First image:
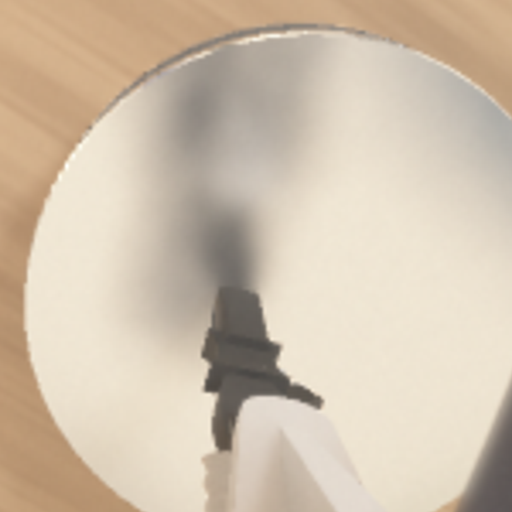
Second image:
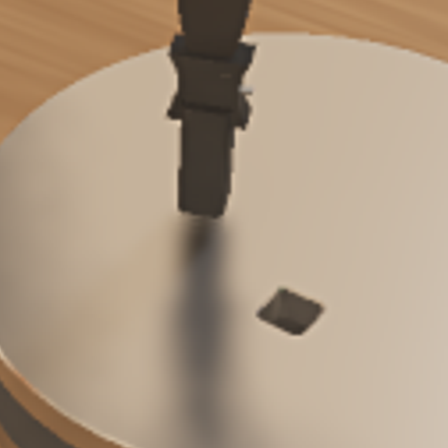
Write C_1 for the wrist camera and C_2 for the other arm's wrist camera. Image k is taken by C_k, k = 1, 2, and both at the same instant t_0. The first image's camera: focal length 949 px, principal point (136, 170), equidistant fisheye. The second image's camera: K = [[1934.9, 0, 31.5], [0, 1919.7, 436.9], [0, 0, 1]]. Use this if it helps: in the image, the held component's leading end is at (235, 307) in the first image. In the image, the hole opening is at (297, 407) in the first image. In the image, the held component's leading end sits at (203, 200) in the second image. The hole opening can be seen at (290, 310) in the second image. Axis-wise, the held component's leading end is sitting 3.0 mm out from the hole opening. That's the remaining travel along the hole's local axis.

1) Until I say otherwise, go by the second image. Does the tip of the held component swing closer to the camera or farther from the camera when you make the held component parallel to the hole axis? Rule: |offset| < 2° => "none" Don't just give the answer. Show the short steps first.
Tip at (203, 200)
30 mm back along its center line: (213, 30)
If it were straight, that would be at (209, 27)
The difference has a component of 2.5 px closer to the camera
At about 4.65 px/mm, that's 2.5 / 4.65 = 0.5 mm
Its tail end leans asin(0.5 / 30) = 1° that way, so its tip points farther from the camera
Answer: none
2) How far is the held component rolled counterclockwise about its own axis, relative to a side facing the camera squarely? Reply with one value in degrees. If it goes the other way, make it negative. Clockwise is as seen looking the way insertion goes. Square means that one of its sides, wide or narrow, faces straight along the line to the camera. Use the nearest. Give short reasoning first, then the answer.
Across its tip, its midline runs from (180, 196) to (227, 204)
Square to the camera, that would run from (179, 199) to (228, 201)
So it's rolled about 9° clockwise
Answer: -9
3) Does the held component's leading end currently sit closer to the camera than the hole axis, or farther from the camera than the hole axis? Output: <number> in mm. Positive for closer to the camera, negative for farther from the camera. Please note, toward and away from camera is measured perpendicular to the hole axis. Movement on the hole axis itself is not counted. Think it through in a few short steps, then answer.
The second image: tip at (203, 200), hole at (290, 310)
The first image: tip at (235, 307), hole at (297, 407)
Let g be the gap along the axis, d the offset away from the second image's camera, and s the offset to the right in the second image
s ≈ -12.8 mm
In the second image it looks 14.8 mm out along the axis: 0.71 g + 0.7 d + 0.02 s = 14.8
In the first image it looks -17.6 mm out along the axis: 0.47 g - 0.83 d + 0.28 s = -17.6
Solving: g = 2.9 mm, d = 18.5 mm
Answer: -18.5
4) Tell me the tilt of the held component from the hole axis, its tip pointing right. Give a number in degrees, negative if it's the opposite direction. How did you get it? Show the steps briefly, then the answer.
Tip at (203, 200)
30 mm back along its center line: (213, 30)
If it were straight, that would be at (209, 27)
The difference has a component of 4.3 px right
At about 7.72 px/mm, that's 4.3 / 7.72 = 0.6 mm
Its tail end leans asin(0.6 / 30) = 1° that way, so its tip points left
Answer: -1
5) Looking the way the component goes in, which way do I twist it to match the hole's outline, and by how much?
Clockwise, 22°
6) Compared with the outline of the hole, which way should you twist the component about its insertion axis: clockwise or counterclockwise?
Twist it clockwise.
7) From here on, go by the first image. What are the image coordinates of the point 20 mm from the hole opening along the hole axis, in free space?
(309, 467)
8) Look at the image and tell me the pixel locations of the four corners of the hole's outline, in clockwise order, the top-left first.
(293, 381), (326, 402), (300, 432), (267, 412)
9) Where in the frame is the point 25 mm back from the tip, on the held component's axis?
(245, 378)
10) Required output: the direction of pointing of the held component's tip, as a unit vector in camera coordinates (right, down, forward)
[0.04, -0.25, 0.97]
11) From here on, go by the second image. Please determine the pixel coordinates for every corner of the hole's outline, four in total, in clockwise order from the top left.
(282, 285), (327, 305), (299, 336), (254, 315)
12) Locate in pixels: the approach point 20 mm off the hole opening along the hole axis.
(299, 200)
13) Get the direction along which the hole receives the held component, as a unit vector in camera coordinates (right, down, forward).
[0.04, 0.66, 0.75]
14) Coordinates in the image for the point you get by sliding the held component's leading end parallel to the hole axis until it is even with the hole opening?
(203, 216)
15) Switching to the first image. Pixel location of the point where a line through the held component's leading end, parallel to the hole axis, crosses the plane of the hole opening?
(234, 300)
